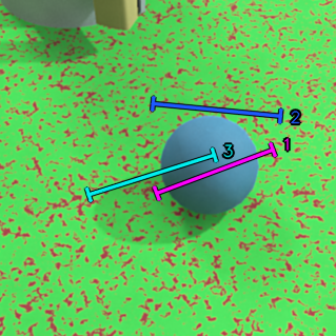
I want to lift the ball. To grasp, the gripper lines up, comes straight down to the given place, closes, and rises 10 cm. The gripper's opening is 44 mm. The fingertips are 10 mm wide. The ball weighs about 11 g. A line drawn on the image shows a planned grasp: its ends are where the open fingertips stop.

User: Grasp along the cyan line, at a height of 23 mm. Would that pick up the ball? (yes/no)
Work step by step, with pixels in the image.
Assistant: Open fingertips: (88, 194) and (214, 155)
Way in: a finger hits the ball at (215, 129).
Answer: no
